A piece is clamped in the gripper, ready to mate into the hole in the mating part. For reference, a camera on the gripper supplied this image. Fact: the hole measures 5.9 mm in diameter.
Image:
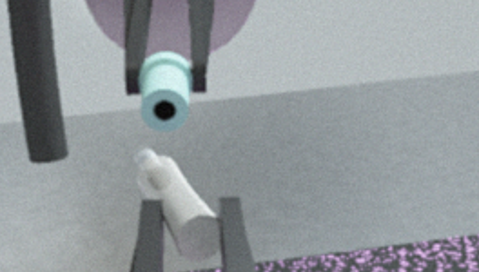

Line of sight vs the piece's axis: 25°
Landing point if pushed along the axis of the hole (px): (144, 137)
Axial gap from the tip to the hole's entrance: 8.6 mm

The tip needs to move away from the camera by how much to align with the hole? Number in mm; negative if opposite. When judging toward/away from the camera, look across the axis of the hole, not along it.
-8.9

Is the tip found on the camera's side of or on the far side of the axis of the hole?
Far side
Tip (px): (142, 153)
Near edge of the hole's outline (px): (165, 100)
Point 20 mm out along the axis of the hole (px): (163, 147)
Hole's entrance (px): (164, 110)
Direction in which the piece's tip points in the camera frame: [-0.32, -0.34, 0.89]
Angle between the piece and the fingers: 19°

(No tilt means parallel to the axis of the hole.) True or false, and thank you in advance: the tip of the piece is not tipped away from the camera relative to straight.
False

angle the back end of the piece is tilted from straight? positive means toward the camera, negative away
+11°
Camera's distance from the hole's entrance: 16.6 cm

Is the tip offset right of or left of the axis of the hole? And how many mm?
5.1 mm left
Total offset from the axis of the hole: 10.3 mm
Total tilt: 19°
